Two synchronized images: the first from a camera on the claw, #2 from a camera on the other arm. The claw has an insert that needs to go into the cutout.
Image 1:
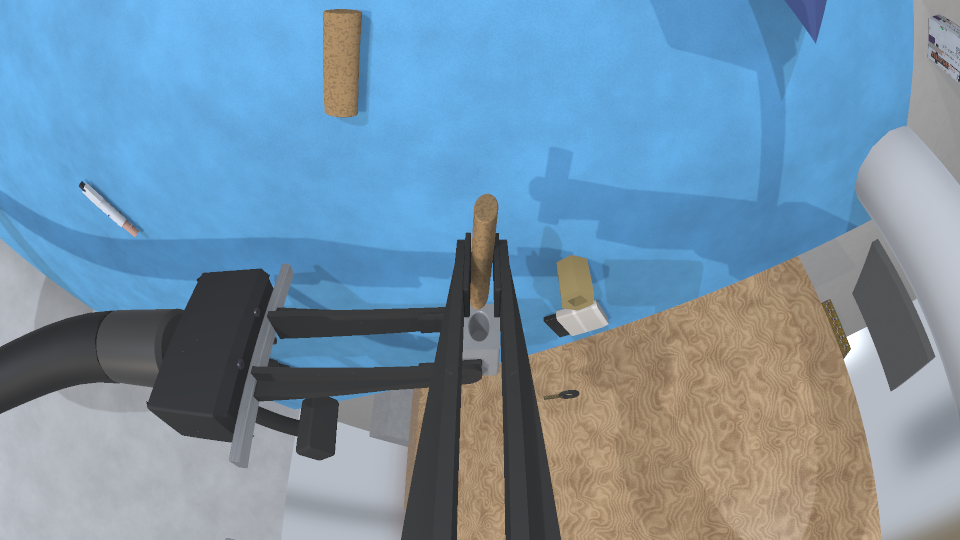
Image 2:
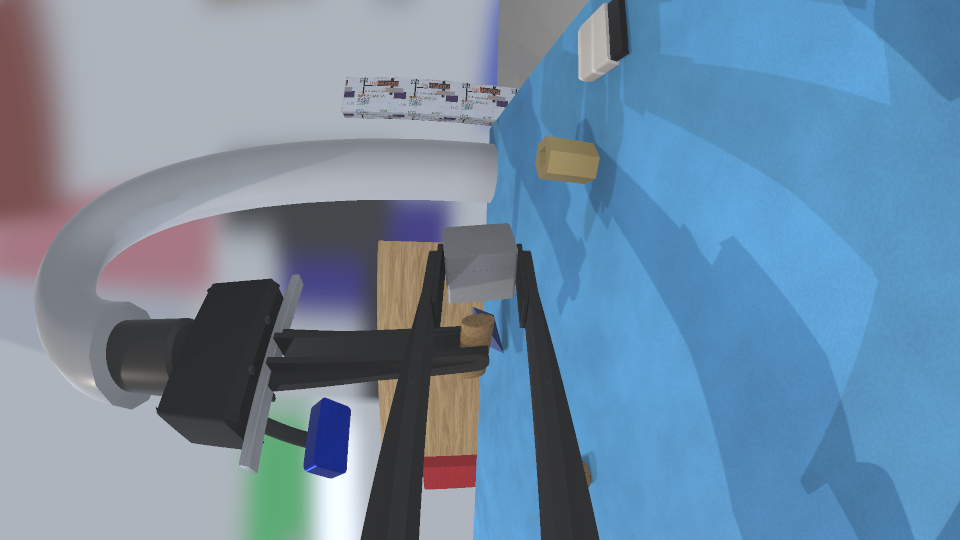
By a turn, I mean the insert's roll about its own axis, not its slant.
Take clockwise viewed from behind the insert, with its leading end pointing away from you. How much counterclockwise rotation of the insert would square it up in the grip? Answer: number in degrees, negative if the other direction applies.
6.5
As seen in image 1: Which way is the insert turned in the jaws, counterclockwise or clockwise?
clockwise
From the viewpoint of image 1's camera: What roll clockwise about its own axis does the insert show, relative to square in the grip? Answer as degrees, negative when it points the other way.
6.5
